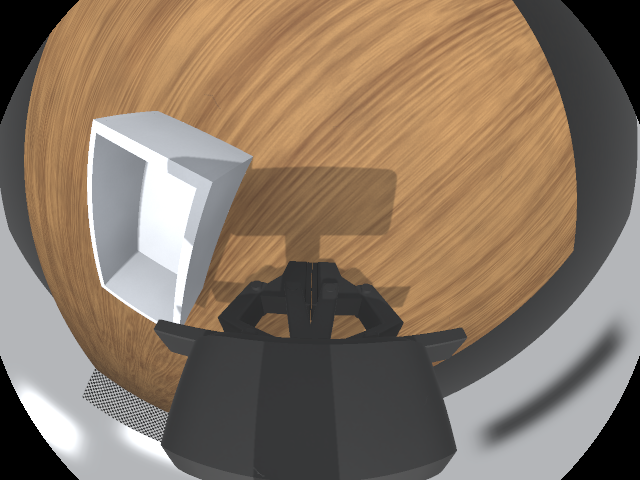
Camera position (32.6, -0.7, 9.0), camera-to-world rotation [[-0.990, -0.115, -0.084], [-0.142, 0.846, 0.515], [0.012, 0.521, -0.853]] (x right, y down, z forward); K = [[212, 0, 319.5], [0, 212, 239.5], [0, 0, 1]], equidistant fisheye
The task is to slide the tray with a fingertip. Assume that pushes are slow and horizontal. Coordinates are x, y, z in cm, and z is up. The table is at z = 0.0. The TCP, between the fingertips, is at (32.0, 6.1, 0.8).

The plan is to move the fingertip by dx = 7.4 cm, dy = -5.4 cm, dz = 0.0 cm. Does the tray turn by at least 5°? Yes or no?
Yes
